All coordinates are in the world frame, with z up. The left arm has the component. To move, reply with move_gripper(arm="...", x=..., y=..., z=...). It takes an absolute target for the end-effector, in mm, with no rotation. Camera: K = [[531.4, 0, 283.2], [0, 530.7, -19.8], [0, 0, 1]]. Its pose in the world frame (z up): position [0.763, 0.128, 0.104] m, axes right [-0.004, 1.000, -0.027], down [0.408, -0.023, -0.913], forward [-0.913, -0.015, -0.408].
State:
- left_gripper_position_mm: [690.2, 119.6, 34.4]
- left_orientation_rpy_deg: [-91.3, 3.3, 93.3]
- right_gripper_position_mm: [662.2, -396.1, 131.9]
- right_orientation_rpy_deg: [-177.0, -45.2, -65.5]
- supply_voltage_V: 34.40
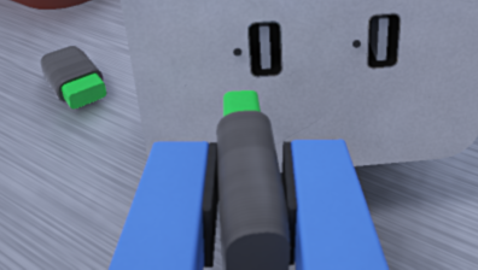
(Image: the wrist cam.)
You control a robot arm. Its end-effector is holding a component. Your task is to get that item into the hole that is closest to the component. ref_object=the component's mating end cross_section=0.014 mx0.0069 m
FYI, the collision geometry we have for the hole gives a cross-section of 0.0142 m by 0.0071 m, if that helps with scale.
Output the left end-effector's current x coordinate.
690.2 mm
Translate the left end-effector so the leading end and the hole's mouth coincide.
move_gripper(arm="left", x=672.2, y=124.1, z=39.3)
